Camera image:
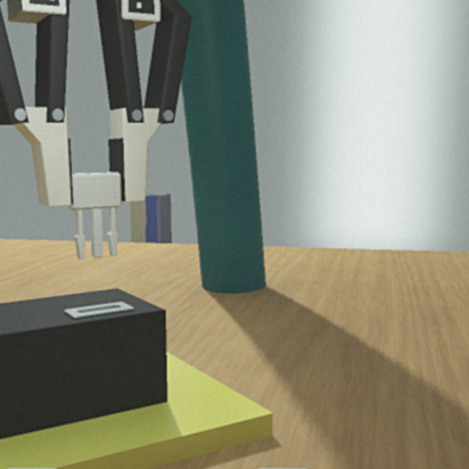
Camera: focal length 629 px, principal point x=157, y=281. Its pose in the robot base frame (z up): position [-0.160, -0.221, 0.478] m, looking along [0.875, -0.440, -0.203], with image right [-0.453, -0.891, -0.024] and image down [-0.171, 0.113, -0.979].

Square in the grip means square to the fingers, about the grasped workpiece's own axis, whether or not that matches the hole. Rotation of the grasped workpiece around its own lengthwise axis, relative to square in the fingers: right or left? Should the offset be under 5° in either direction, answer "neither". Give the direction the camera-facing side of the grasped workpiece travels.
neither
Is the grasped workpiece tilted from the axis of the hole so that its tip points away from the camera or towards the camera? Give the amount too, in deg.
0°
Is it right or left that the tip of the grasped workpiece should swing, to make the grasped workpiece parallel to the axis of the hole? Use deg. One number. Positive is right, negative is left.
0
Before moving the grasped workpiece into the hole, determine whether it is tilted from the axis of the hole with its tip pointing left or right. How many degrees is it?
0°
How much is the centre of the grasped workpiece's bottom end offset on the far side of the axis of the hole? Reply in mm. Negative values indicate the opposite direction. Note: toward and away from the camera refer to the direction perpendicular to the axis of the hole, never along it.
0
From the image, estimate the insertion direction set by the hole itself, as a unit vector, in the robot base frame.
[0.00, 0.00, -1.00]
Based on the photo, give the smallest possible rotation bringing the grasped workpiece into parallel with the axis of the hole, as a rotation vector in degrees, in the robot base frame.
[0, 0, 0]
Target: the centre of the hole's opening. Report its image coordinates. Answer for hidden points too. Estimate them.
x=99, y=308
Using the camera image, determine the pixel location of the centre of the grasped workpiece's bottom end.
x=97, y=257
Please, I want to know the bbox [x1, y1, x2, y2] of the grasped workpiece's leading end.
[77, 254, 117, 259]
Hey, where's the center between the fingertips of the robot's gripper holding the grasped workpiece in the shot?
x=92, y=201
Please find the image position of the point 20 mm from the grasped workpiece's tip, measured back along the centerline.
x=95, y=211
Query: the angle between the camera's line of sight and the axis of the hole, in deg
76
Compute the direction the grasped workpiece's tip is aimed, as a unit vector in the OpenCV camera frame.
[0.02, 0.98, 0.20]
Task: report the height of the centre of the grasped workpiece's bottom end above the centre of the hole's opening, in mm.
23
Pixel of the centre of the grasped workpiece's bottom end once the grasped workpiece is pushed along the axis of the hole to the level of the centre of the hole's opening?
x=99, y=308
